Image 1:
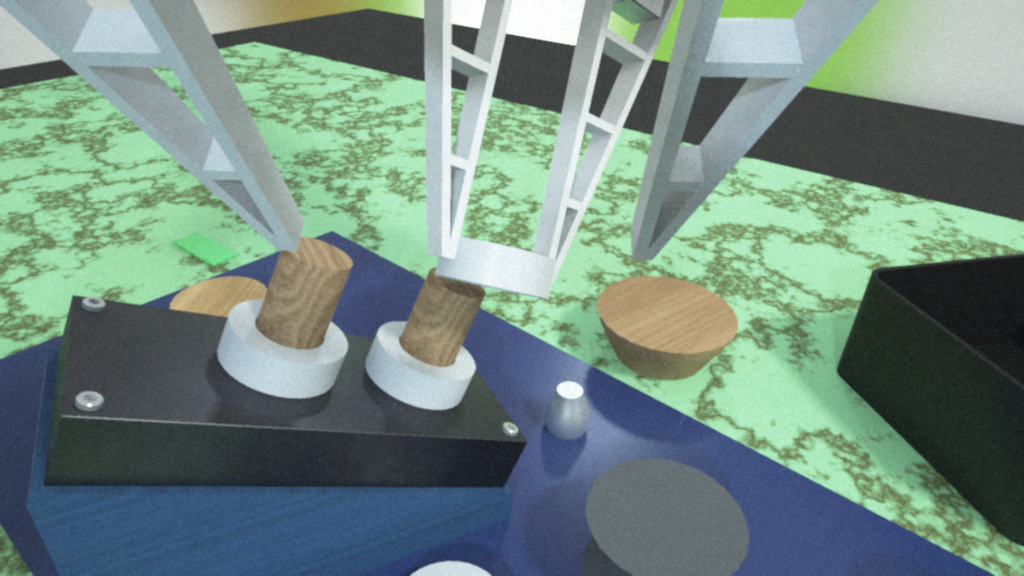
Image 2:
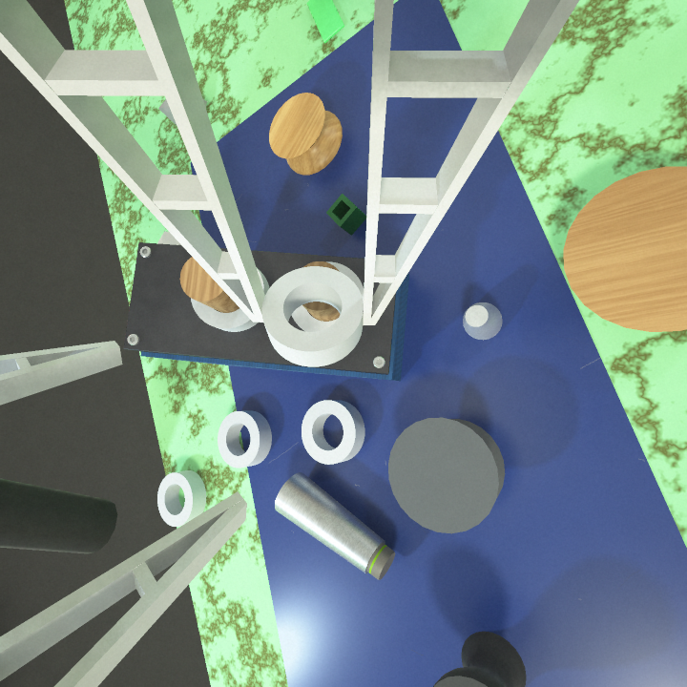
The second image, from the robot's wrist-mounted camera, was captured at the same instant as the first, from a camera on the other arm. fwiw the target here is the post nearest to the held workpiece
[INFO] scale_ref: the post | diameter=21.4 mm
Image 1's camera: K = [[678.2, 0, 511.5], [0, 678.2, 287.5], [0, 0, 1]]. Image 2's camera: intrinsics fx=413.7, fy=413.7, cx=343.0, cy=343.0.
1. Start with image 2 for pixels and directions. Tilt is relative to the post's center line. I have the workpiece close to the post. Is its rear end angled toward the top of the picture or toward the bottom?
Top

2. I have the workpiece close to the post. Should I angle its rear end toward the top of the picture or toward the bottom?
Bottom

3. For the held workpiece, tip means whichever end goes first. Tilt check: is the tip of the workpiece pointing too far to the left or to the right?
left

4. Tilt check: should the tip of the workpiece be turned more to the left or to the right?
right

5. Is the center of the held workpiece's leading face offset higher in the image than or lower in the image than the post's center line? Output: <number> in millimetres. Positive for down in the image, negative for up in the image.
17.6

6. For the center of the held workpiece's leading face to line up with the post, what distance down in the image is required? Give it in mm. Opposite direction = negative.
-17.6

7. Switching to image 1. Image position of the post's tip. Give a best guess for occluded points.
(457, 282)

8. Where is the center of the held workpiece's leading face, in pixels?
(491, 287)

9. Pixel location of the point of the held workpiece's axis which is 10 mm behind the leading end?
(497, 257)

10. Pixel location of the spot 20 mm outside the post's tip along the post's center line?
(480, 231)

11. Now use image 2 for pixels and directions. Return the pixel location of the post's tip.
(318, 285)

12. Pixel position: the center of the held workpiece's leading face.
(315, 324)

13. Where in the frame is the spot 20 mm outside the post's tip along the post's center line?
(311, 273)

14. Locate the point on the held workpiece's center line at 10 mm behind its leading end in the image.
(313, 310)

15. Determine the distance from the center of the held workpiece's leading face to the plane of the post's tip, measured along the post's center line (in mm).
8.0 mm

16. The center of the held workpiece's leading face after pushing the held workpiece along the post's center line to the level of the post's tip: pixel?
(318, 327)

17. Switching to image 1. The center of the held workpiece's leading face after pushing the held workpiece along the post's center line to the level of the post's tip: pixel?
(481, 308)

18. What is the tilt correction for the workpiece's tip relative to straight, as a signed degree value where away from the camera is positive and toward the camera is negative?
+20°

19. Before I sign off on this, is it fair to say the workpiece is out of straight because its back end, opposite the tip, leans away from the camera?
Yes
